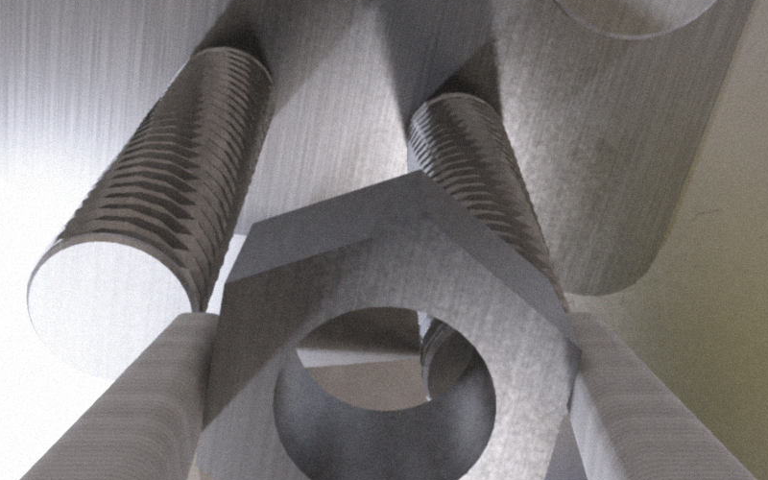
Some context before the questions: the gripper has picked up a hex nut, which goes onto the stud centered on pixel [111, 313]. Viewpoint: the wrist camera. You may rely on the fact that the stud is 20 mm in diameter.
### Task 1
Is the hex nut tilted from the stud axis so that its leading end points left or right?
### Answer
Right
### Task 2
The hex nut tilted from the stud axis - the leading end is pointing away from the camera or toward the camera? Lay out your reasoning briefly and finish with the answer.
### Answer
Leading end at [385, 328]
10 mm back along its center line: [385, 372]
If it were straight, that would be at [385, 384]
The difference has a component of 11.4 px toward the camera
At about 8.47 px/mm, that's 11.4 / 8.47 = 1.3 mm
Its rear end leans asin(1.3 / 10) = 7° that way, so its leading end points away from the camera
Answer: Away
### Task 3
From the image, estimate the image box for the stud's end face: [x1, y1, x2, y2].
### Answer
[29, 242, 192, 379]
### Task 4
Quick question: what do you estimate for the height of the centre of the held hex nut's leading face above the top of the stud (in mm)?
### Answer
2.6 mm
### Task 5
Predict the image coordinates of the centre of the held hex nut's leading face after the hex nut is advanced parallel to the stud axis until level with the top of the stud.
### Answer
[385, 315]
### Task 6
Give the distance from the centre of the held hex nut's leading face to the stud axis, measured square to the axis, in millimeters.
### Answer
30.7 mm
